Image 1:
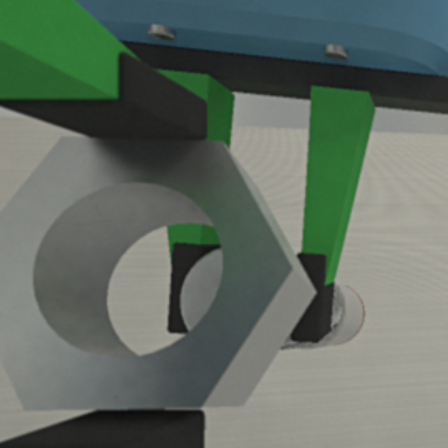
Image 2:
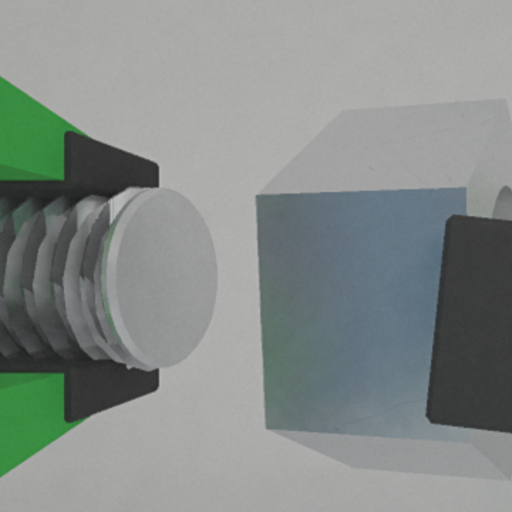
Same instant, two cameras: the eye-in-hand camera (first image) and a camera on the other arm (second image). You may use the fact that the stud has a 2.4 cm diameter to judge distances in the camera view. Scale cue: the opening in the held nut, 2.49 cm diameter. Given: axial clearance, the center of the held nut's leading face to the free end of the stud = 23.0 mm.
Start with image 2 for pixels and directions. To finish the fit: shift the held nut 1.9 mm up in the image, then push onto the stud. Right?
No. Swing the held nut's rear end 6.5 degrees farther from the camera, pivoting on its leading end. Then make that move, and push it straight on.
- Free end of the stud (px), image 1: x=236, y=299
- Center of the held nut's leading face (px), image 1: x=184, y=292
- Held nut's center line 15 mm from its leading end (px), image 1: x=146, y=275
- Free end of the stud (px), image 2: x=173, y=277
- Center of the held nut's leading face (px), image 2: x=345, y=292
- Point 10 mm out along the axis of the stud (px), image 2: x=246, y=277
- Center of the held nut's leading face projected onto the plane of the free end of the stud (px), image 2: x=173, y=292
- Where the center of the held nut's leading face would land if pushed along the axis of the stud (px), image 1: x=227, y=298
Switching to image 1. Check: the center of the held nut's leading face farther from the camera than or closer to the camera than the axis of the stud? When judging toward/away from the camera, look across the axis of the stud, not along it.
Farther
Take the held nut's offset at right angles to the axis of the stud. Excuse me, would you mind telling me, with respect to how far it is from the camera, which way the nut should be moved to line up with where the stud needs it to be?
Nearer the camera
